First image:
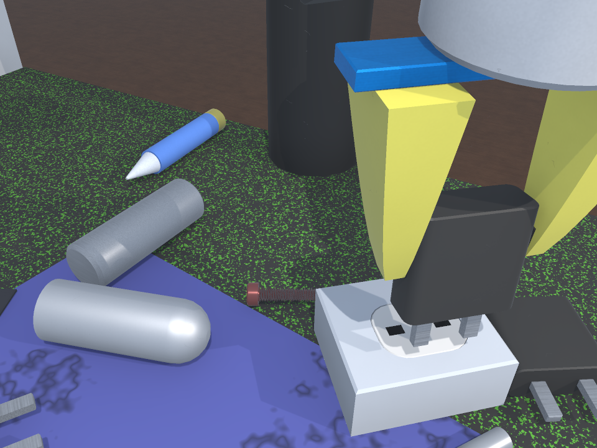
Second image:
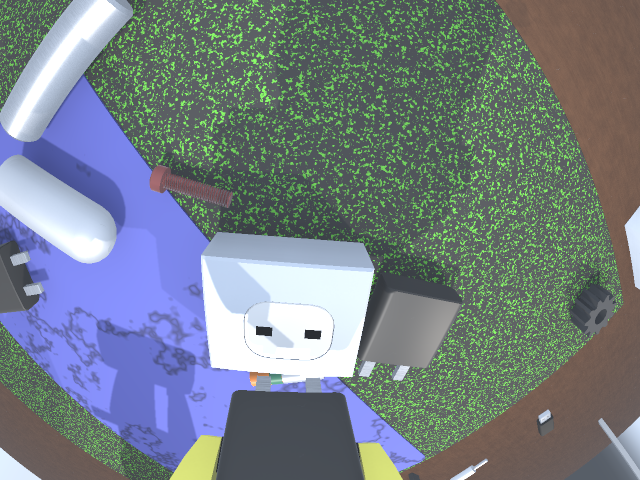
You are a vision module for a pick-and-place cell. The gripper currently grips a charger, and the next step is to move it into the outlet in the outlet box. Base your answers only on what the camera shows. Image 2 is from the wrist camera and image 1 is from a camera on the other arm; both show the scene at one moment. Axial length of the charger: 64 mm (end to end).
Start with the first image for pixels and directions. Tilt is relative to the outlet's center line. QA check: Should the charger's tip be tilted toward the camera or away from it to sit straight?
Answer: The tip should be tilted 6° away from the camera.

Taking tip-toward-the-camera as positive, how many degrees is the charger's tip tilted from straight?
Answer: 6 degrees

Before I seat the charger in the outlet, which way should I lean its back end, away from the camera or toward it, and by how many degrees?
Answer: Toward the camera, by 6 degrees.

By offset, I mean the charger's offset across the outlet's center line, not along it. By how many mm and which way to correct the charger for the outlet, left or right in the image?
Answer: 11 mm left

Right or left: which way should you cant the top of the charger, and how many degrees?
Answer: Right, 2 degrees

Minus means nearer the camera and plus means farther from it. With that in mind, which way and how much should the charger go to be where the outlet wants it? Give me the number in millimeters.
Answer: +15 mm

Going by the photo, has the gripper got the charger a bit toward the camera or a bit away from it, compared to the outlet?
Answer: A bit toward the camera, 15 mm.
